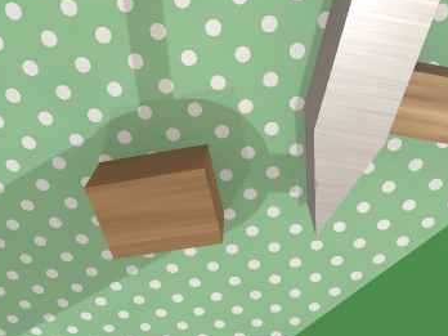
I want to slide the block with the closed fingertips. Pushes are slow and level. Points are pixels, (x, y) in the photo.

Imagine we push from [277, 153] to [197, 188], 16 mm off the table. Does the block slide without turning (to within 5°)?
Yes
